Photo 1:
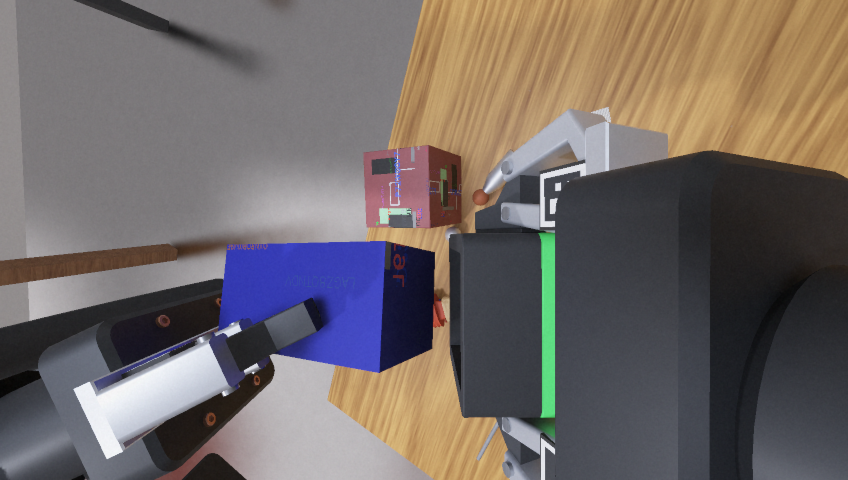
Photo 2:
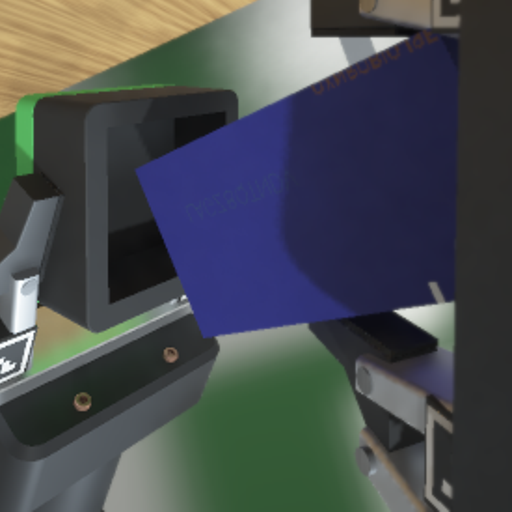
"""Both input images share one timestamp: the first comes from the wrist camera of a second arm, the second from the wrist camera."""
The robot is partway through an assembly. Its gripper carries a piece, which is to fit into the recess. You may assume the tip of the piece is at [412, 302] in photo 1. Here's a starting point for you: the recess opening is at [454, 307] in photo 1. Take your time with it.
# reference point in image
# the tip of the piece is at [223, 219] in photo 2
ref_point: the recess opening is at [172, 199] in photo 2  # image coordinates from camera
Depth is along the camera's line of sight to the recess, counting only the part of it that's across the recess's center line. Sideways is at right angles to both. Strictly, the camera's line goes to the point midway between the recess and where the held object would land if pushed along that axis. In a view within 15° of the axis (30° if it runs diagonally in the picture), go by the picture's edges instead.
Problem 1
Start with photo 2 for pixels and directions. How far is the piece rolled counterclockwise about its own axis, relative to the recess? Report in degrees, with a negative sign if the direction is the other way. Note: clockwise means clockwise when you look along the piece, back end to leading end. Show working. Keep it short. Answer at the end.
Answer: Across its leading end, its midline runs from [192, 146] to [256, 296]
Matched to the recess, that would run from [199, 143] to [249, 301]
So it's rolled about 8° counterclockwise
Answer: 8
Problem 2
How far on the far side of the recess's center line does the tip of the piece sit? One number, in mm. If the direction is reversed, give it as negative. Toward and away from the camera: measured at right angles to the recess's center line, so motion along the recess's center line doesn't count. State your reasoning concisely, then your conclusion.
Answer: Photo 2: leading end at [223, 219], recess at [172, 199]
Photo 1: leading end at [412, 302], recess at [454, 307]
Let g be the gap along the axis, d the offset away from photo 2's camera, and s the offset downward in photo 2
s ≈ 1.8 mm
In photo 2 it looks 14.3 mm out along the axis: 0.72 g + 0.7 d - 0.01 s = 14.3
In photo 1 it looks 16.0 mm out along the axis: 1.0 g - 0.05 d - 0.07 s = 16.0
Solving: g = 16.3 mm, d = 3.7 mm
Answer: 3.7
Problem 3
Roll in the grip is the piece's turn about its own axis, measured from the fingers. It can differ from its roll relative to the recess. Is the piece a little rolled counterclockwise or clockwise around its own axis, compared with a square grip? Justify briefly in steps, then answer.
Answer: Across its leading end, its midline runs from [192, 146] to [256, 296]
Square in the fingers, that would run from [200, 143] to [248, 301]
So it's rolled about 8° counterclockwise
Answer: counterclockwise
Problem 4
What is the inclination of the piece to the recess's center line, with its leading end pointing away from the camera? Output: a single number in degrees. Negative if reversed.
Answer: 11
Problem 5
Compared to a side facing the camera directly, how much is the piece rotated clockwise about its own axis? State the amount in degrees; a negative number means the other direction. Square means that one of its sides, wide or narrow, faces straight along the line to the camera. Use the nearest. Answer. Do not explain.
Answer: -8
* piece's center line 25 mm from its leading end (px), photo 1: [358, 298]
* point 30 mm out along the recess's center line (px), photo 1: [377, 307]
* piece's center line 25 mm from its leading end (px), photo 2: [294, 196]
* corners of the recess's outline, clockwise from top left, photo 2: [107, 127], [225, 111], [225, 256], [108, 305]
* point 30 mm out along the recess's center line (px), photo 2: [258, 221]
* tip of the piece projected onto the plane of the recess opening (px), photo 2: [180, 208]
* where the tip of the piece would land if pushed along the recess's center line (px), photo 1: [455, 301]
